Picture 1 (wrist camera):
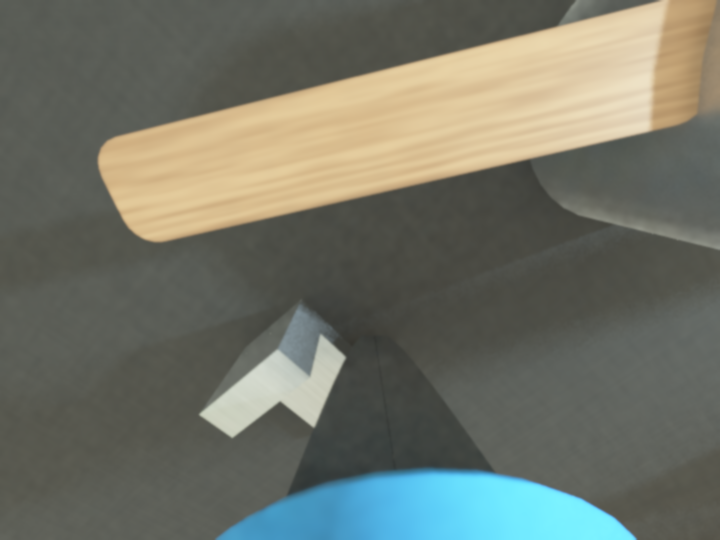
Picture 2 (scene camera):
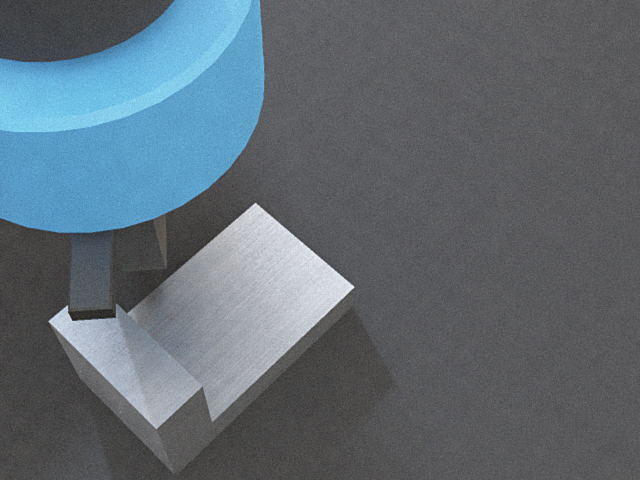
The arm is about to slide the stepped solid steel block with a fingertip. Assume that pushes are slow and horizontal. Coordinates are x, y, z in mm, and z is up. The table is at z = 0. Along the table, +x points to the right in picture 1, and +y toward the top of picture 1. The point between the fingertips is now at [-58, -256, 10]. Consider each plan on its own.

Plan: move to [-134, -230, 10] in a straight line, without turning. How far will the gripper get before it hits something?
About 7 mm

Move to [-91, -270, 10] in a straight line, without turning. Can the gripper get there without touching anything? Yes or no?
No

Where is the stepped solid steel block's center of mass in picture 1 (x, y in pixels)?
[306, 375]

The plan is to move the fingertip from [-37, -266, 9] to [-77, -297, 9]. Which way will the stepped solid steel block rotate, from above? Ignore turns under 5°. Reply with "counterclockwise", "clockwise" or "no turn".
clockwise

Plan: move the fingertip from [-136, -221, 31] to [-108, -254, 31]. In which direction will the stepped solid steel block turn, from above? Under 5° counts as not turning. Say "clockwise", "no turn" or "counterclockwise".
no turn

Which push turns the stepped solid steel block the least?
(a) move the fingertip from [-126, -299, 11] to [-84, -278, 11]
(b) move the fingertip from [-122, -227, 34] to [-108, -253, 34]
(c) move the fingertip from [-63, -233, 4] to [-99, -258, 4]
(b)

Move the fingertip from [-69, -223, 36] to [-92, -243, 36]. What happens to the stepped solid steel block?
It slides, and turns counterclockwise by about 15° (seen from above).

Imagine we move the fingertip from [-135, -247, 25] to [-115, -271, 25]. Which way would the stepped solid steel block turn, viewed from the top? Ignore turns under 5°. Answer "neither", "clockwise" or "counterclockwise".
counterclockwise

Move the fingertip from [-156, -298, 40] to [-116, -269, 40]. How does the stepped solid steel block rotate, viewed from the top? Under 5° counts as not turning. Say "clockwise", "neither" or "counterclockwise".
clockwise
